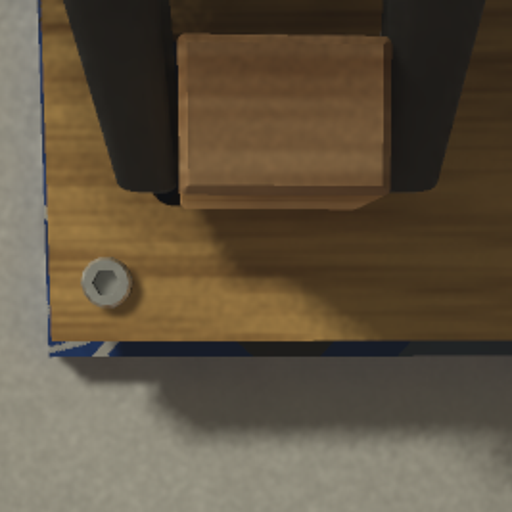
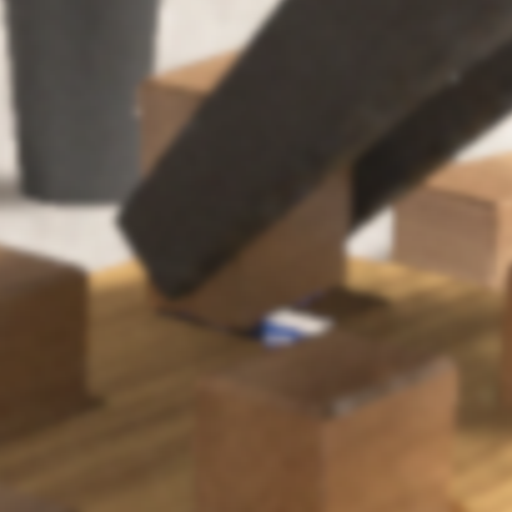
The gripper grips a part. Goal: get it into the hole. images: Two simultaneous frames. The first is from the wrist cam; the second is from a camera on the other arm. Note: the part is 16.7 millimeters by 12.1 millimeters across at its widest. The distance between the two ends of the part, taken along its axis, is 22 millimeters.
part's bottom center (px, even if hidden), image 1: (269, 142)
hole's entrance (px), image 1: (255, 120)
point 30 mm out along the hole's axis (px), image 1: (243, 77)
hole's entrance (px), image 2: (274, 305)
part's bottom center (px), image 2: (248, 296)
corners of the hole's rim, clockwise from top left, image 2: (144, 311), (274, 268), (400, 299), (273, 346)
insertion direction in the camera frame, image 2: [-0.03, 0.94, 0.34]
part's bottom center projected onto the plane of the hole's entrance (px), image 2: (248, 304)
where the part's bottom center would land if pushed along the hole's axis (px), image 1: (270, 143)
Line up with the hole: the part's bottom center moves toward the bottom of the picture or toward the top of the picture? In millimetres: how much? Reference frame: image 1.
up, 2 mm
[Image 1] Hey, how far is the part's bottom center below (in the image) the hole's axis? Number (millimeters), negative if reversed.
2
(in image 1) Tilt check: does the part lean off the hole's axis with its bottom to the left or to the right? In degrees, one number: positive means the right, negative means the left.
-4.3
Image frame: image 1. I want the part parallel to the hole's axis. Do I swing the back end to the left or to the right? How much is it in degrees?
left, 4.3 degrees
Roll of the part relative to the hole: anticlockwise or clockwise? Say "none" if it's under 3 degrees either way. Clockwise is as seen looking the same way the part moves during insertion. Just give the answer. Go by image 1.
none
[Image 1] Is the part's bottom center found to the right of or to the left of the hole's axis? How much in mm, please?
right, 1 mm
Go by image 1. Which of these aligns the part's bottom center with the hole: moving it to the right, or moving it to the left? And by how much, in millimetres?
left, 1 mm
